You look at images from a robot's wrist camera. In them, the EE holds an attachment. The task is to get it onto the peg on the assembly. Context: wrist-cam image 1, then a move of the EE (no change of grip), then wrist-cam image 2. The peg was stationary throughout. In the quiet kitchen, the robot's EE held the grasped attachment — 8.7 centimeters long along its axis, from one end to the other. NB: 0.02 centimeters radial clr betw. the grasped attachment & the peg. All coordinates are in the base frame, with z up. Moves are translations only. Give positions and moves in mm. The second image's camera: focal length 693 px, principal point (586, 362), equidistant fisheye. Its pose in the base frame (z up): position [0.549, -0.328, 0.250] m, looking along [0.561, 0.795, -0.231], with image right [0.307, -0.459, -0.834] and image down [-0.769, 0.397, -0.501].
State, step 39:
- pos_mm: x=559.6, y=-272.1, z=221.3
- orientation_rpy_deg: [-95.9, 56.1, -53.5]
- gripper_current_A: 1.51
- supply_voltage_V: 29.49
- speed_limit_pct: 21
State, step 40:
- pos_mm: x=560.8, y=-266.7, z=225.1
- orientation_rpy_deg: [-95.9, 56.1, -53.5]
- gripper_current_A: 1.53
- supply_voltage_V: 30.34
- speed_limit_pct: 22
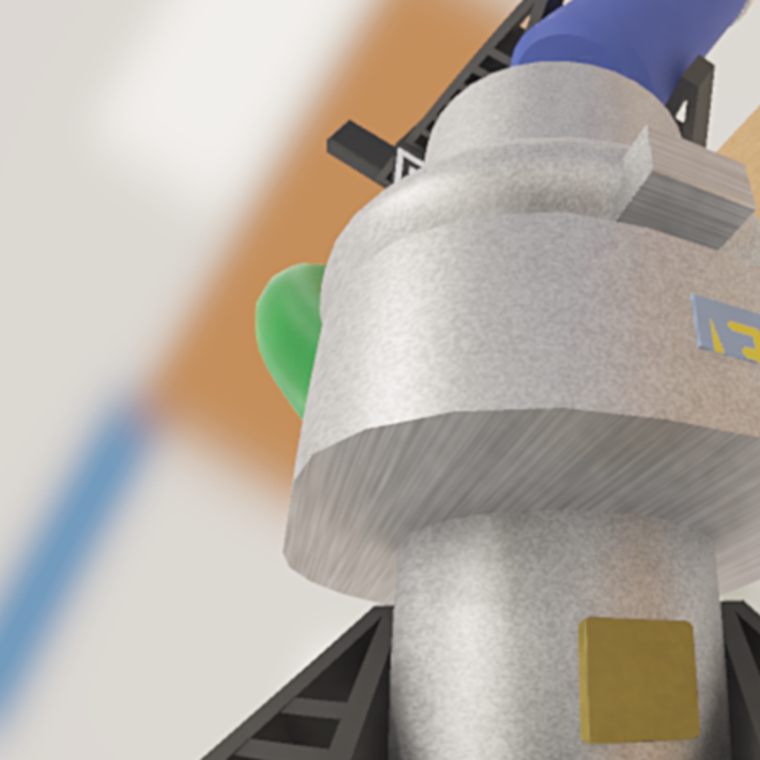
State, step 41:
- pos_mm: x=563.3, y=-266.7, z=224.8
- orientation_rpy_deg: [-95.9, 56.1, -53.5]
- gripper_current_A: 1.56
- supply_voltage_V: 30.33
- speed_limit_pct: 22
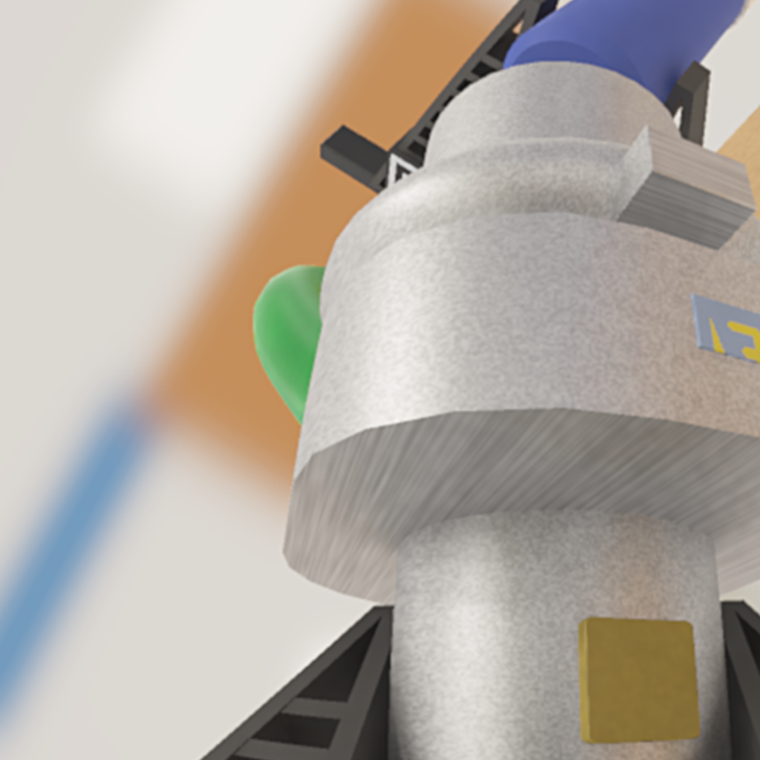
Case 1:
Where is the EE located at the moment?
x=563.3, y=-266.7, z=224.8

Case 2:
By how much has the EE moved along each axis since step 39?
x=3.7, y=5.4, z=3.5
